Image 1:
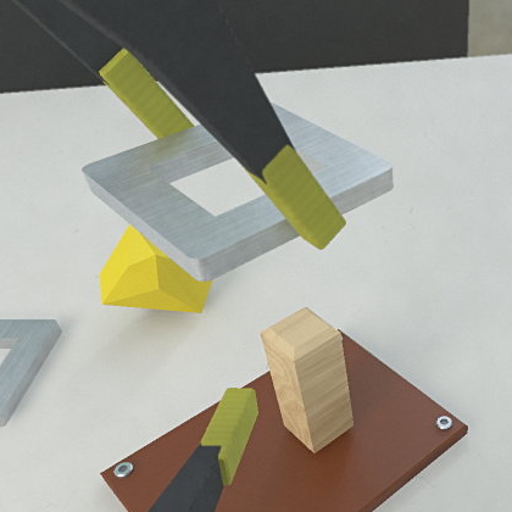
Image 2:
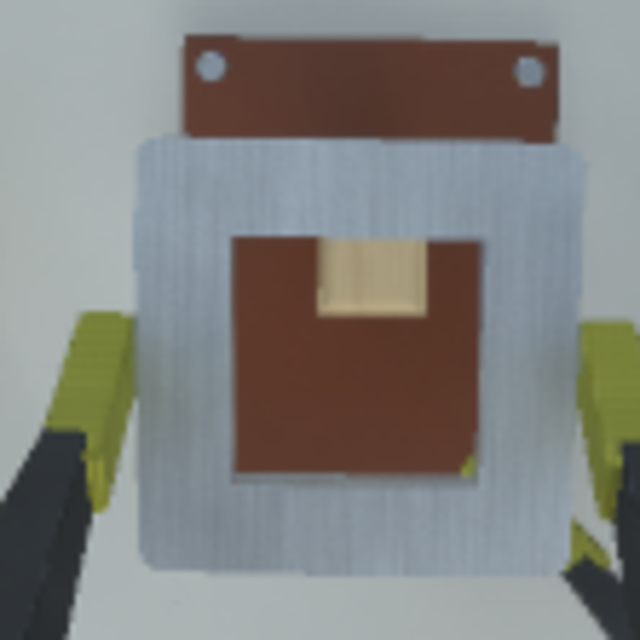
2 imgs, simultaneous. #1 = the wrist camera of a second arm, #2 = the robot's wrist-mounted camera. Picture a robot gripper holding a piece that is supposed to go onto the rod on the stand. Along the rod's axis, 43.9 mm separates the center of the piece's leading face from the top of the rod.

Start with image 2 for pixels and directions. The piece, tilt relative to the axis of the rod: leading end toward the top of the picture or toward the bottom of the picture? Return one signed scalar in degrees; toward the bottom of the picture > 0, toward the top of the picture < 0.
0

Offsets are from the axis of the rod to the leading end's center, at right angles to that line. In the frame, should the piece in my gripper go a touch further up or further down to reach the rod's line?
up

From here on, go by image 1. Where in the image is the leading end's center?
(243, 188)

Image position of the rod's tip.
(299, 327)

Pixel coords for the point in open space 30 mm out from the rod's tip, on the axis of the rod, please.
(280, 234)

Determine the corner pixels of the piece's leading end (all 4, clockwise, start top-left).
(87, 189), (271, 120), (398, 188), (202, 286)

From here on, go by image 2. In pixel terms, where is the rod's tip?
(372, 262)

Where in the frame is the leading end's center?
(356, 356)

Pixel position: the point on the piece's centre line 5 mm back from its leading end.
(356, 364)

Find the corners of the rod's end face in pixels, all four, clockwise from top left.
(332, 221), (414, 222), (412, 303), (331, 302)

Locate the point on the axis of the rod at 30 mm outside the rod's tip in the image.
(373, 288)

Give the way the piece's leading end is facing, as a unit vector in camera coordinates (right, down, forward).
[-0.03, -0.09, 1.00]

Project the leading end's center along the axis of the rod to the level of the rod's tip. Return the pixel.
(359, 303)

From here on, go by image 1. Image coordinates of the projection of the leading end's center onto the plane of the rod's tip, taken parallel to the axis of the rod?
(277, 334)

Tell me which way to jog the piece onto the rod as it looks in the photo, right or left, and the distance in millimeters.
Right, 6.0 millimeters

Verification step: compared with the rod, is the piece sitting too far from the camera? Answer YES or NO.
NO

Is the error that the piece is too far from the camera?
No
